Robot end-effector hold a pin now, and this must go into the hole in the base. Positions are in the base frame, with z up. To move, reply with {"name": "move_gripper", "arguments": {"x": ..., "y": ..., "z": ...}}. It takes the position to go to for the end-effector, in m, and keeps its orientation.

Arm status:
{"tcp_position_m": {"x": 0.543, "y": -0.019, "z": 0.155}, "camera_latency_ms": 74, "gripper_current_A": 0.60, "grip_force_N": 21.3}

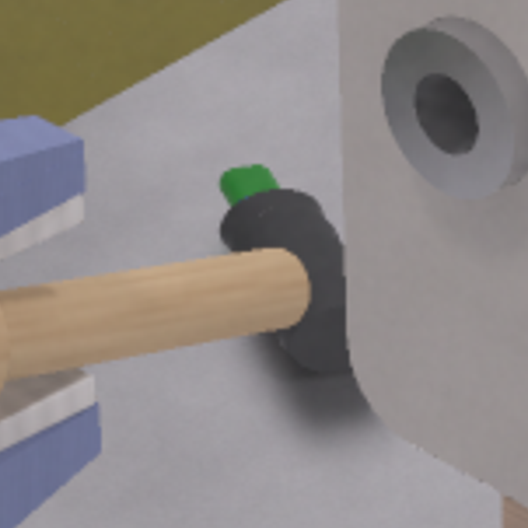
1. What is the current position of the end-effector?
{"x": 0.543, "y": -0.019, "z": 0.155}
